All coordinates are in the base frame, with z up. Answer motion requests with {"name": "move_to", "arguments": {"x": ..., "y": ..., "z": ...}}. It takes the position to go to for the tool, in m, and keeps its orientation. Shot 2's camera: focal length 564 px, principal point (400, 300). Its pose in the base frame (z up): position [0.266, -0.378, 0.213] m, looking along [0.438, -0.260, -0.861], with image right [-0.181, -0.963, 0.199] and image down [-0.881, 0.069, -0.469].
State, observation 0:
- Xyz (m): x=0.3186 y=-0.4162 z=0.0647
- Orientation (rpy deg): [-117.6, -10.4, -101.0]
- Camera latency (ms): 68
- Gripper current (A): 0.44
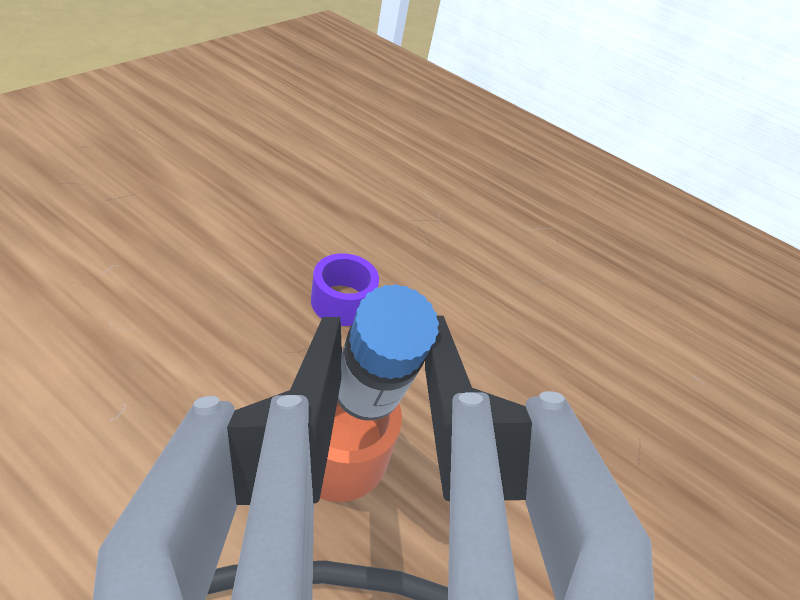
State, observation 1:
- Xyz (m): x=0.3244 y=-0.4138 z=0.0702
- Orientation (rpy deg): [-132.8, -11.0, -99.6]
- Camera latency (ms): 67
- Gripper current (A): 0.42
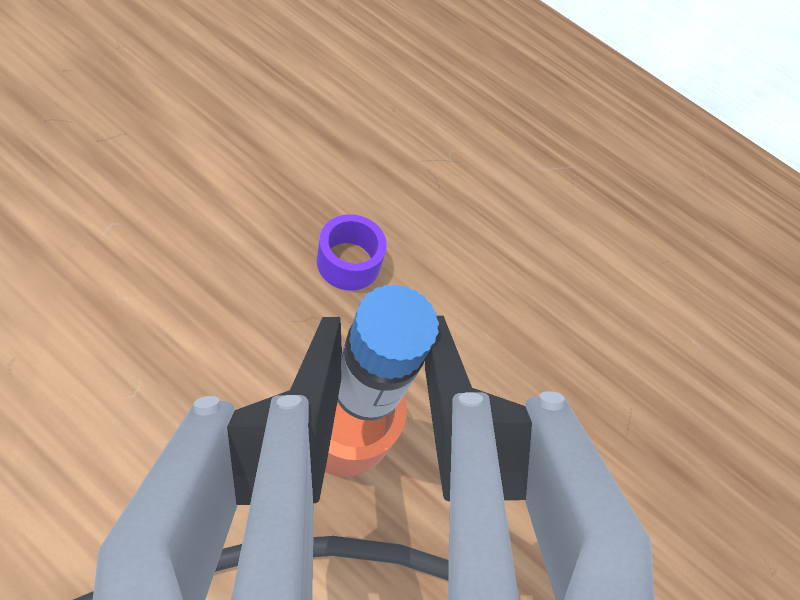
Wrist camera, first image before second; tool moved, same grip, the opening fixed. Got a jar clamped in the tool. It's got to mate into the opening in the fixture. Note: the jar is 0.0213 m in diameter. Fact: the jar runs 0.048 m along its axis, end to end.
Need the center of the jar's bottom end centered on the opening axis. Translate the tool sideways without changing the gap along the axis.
{"name": "move_to", "arguments": {"x": 0.3246, "y": -0.4126, "z": 0.0702}}
